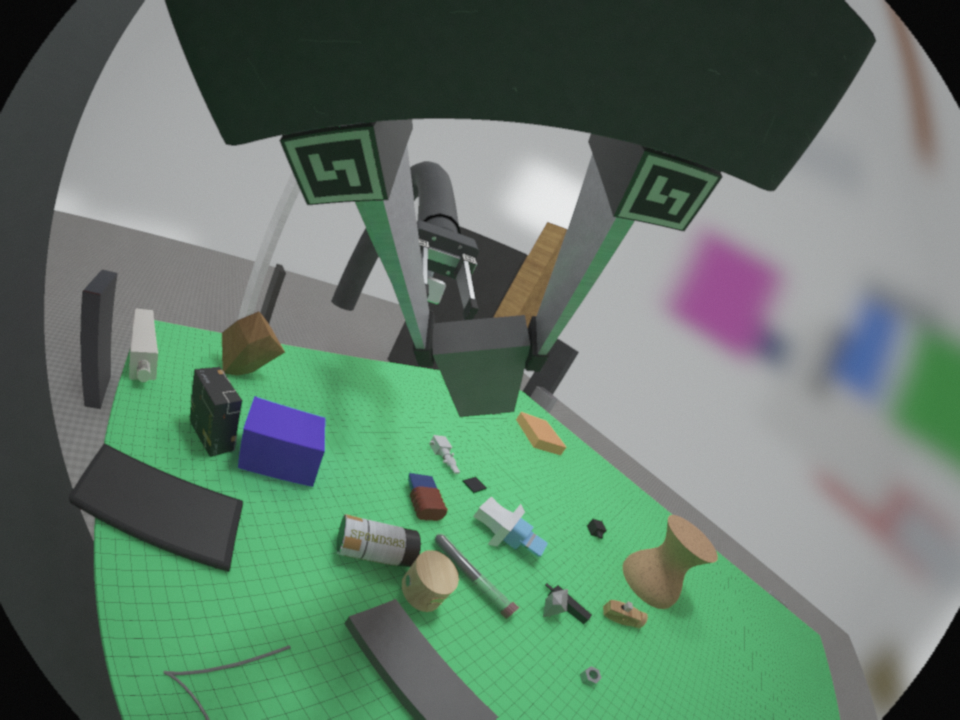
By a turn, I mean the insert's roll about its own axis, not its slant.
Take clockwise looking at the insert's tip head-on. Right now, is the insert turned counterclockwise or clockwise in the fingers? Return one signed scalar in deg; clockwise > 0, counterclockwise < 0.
+7
